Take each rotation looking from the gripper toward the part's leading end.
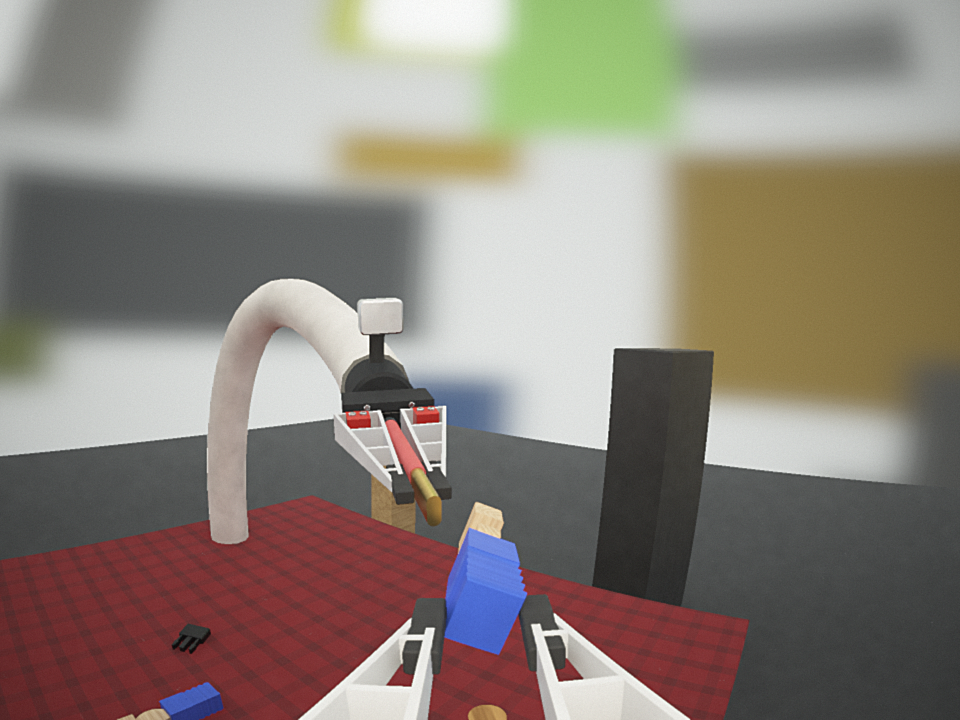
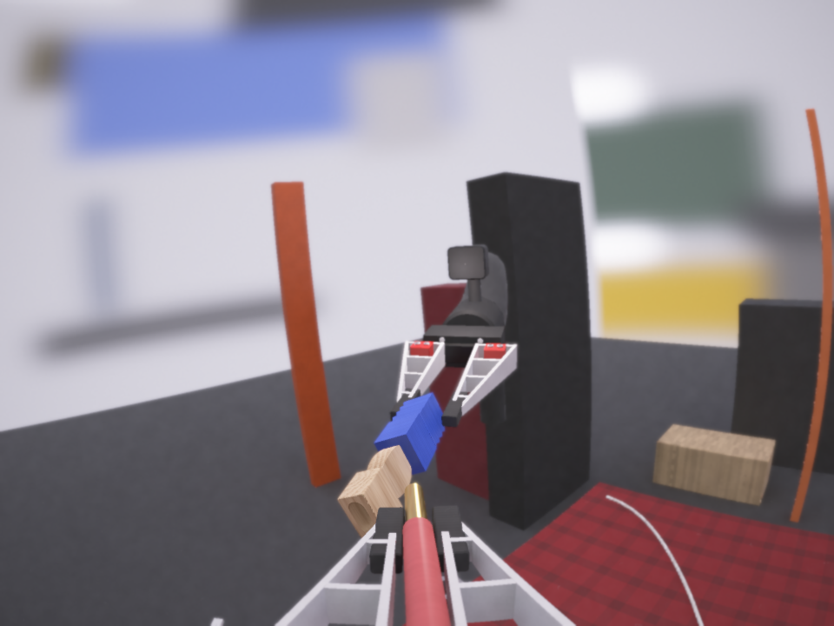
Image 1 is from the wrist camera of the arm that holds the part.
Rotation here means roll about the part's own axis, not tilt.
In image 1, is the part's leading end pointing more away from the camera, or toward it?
away
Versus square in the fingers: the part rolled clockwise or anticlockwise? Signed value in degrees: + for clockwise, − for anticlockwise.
23
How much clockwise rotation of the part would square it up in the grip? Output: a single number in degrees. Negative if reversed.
-23
